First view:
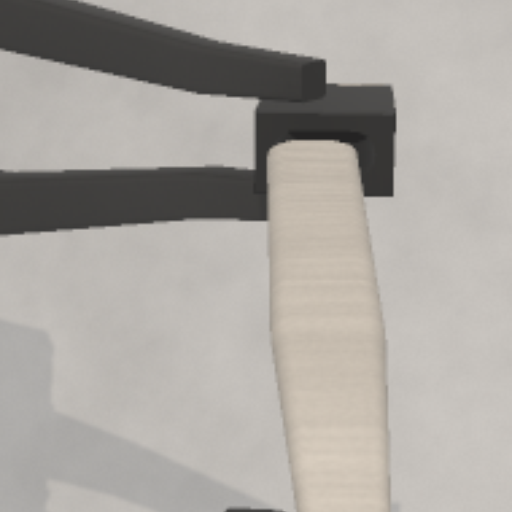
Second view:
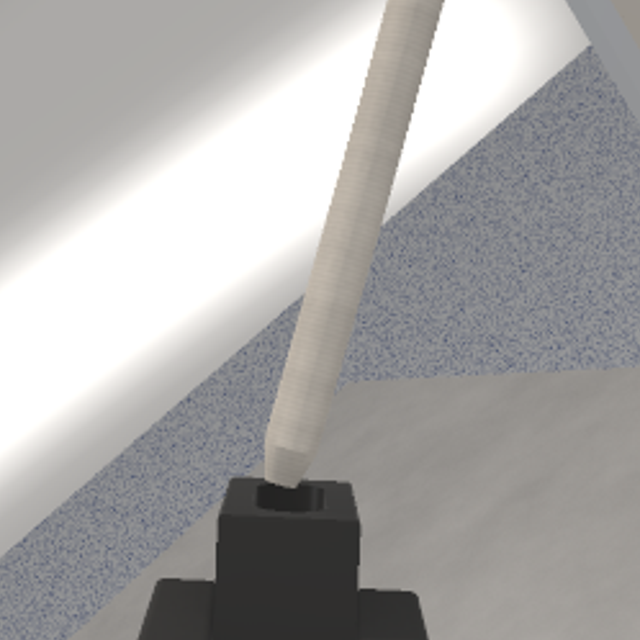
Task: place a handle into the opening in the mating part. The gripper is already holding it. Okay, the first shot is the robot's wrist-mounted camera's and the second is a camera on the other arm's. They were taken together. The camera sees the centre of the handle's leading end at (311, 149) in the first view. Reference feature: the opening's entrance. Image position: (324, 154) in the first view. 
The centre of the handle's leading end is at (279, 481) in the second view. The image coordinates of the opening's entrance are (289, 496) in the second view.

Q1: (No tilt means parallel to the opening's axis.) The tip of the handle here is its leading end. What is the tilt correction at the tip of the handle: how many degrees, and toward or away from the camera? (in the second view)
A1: 4° away from the camera
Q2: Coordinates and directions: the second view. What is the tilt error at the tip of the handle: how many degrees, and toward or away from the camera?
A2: 4° toward the camera
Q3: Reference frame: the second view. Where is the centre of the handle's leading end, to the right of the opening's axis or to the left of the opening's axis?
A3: Left
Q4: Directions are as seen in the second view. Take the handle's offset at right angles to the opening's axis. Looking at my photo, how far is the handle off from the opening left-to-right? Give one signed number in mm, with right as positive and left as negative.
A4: -1.1 mm
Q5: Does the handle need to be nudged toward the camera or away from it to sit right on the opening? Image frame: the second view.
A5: Away from it
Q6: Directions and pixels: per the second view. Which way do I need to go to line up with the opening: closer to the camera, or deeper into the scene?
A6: Deeper into the scene.
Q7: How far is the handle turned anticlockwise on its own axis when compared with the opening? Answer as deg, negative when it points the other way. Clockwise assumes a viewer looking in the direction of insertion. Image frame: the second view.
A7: 1
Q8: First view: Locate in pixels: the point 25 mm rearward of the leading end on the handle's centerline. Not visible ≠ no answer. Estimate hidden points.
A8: (317, 215)
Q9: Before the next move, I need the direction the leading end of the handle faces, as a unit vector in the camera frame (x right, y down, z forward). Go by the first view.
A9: [0.00, -0.50, 0.87]
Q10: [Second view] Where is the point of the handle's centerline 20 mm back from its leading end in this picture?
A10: (331, 298)
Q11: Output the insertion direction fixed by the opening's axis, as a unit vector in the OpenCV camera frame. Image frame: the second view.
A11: [-0.03, 1.00, 0.09]
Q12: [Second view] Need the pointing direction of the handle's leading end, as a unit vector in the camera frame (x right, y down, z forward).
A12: [-0.27, 0.96, 0.02]
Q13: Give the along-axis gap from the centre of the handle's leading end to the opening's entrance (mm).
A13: 2.0
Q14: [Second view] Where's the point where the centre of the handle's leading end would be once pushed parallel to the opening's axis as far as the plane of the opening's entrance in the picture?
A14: (279, 499)
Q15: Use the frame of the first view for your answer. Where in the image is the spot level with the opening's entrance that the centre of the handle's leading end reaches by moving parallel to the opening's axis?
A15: (311, 147)
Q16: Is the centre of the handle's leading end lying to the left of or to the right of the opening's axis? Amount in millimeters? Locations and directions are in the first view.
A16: 2.1 mm left
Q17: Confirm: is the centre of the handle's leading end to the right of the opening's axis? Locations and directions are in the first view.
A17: No
